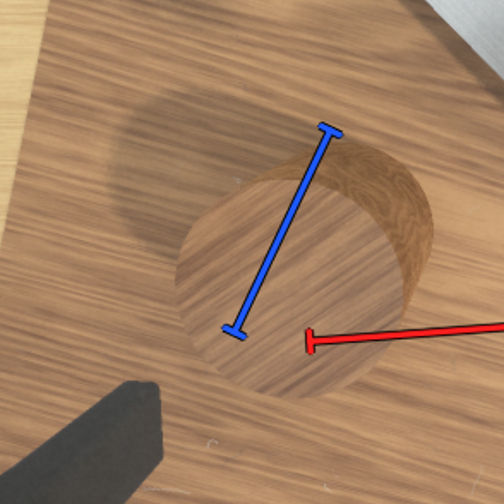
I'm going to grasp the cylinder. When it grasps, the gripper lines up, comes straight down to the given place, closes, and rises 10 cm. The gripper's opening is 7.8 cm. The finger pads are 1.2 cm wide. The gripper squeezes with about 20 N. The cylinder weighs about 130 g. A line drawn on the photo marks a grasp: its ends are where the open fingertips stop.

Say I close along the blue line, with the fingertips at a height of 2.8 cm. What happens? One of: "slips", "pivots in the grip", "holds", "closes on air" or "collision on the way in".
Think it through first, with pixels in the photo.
Open fingertips: (234, 332) and (330, 130)
Way in: clear.
The fingers overlap it by 3.7 cm from their tips.
Width at the pads: 6.1 cm
Once gripped, the pads press on it about 20° from head-on.
Weight: about 130 g
Center of mass: (320, 256), 1.6 cm horizontally from the middle of where it's gripped
The pads can hold that.
Answer: holds
